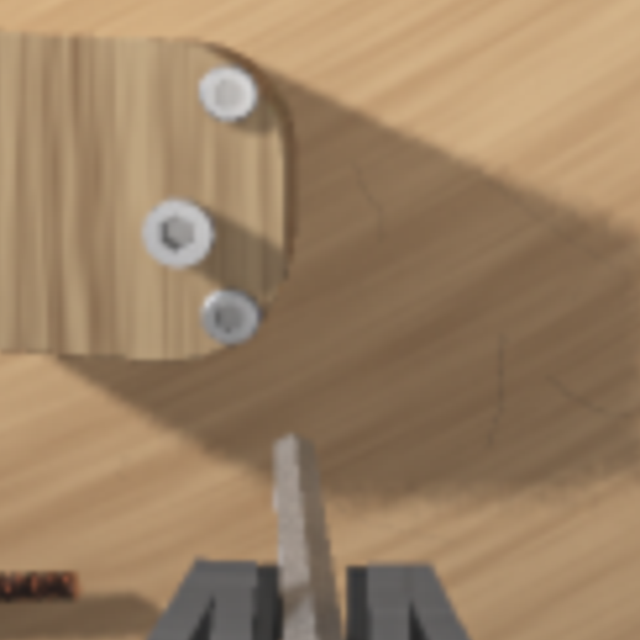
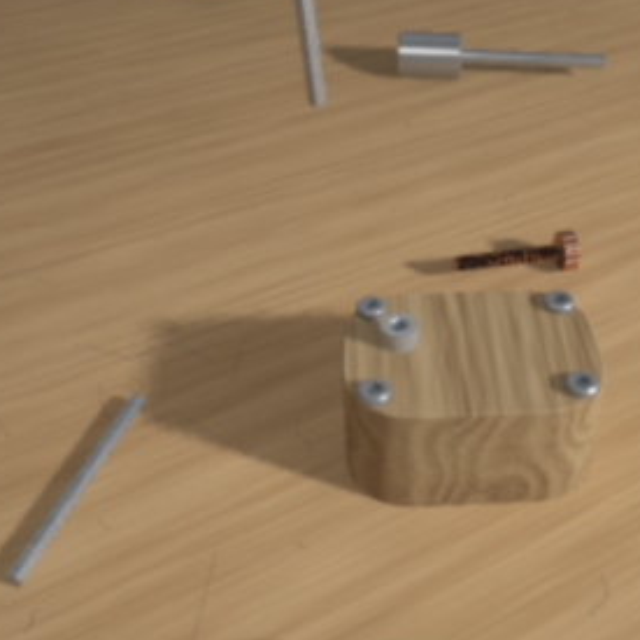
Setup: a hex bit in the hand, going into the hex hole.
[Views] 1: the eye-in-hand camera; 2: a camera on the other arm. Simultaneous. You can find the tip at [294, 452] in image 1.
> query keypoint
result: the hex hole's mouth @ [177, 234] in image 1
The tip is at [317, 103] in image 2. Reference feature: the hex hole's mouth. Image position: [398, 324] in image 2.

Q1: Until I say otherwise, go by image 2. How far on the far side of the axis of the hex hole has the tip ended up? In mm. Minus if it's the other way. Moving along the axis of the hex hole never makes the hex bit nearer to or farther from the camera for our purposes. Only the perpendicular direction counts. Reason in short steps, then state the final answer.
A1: Tip at [317, 103], hex hole at [398, 324]
Gap along the axis ≈ 38.5 mm
Pushed straight in, it lands at [327, 289]
Its miss has a component of 37.6 px away from the camera
Scale that way ≈ 3.34 px/mm
Offset = 37.6 / 3.34 = 11.3 mm
So: 11.3
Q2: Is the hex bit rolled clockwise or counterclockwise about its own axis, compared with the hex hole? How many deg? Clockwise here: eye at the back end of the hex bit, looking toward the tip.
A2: Can't tell exactly from this view: probably between 35° clockwise and 5° counterclockwise. I'd look again from closer, or from another side.
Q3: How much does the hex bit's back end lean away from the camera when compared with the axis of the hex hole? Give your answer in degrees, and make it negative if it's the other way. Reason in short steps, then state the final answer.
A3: Tip at [317, 103]
10 mm back along its center line: [309, 46]
If it were straight, that would be at [314, 46]
The difference has a component of 0.0 px toward the camera
At about 2.59 px/mm, that's 0.0 / 2.59 = 0.0 mm
Its back end leans asin(0.0 / 10) = 0° that way
So: 0
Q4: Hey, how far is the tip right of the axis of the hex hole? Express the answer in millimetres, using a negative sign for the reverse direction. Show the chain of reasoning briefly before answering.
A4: Tip at [317, 103], hex hole at [398, 324]
Gap along the axis ≈ 38.5 mm
Pushed straight in, it lands at [327, 289]
Its miss has a component of 70.2 px left
Scale that way ≈ 5.44 px/mm
Offset = 70.2 / 5.44 = 12.9 mm
So: -12.9
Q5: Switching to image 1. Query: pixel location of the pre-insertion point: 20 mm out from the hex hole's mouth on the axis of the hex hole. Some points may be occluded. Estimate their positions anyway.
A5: [147, 264]
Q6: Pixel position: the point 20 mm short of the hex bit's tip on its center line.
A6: [303, 542]
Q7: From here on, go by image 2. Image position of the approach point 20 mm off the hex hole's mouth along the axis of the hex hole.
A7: [398, 232]
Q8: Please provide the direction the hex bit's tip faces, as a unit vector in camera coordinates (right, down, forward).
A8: [0.04, 0.80, 0.60]
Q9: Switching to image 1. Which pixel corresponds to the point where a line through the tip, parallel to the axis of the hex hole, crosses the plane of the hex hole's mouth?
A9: [313, 344]
